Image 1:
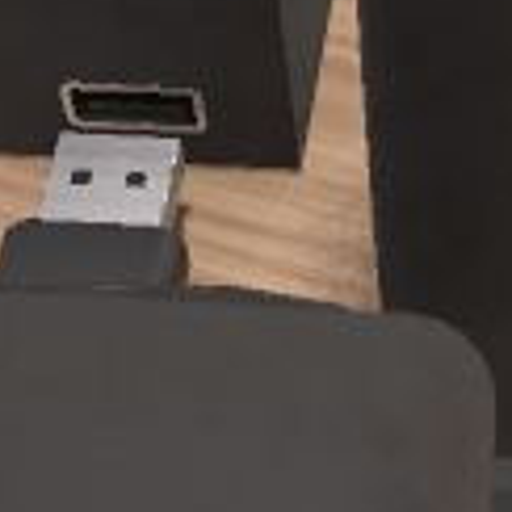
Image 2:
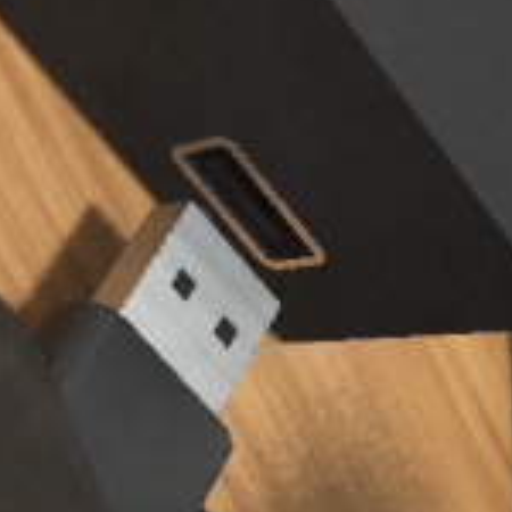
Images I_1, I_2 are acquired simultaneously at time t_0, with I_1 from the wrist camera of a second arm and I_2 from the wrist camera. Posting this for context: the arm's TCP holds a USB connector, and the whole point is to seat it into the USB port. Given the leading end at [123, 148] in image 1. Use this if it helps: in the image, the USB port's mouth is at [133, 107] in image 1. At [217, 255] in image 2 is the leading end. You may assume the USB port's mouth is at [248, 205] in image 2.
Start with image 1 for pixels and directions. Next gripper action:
It's lined up and straight, so slide it straight in.
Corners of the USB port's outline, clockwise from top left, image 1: [68, 88], [192, 94], [198, 127], [76, 120]
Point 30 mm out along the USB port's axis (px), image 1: [69, 355]
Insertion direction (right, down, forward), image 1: [0.06, -0.76, 0.65]
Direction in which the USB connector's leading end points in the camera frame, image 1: [0.06, -0.76, 0.65]
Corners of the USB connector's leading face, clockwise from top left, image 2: [151, 205], [192, 197], [283, 304], [241, 308]
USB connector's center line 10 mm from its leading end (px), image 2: [157, 354]
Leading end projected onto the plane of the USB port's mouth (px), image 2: [247, 205]
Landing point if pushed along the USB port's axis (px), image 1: [134, 108]

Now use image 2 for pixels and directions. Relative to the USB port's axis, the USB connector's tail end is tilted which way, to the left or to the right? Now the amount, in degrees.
0°
